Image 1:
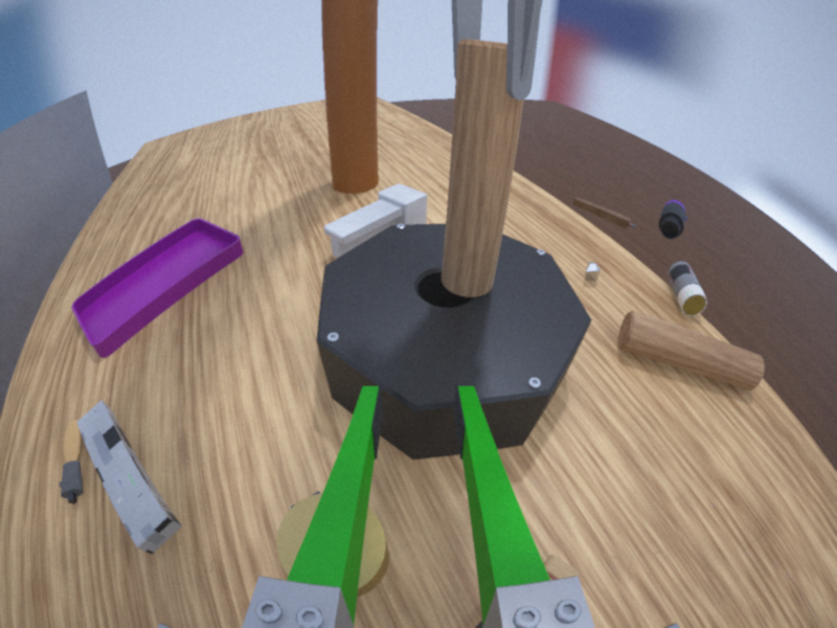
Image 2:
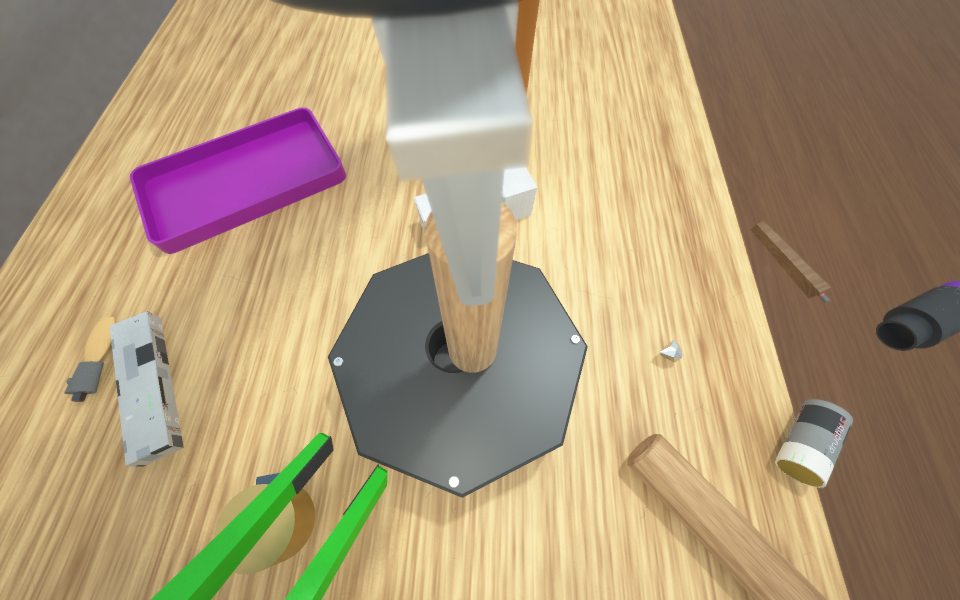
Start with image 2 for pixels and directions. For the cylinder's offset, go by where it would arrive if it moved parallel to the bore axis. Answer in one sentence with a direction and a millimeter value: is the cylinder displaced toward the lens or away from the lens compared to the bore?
It is displaced 4.7 mm toward the lens.
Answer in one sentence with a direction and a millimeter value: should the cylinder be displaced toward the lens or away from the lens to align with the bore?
It should be displaced 4.7 mm away from the lens.
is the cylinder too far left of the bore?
no
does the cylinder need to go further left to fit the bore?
yes
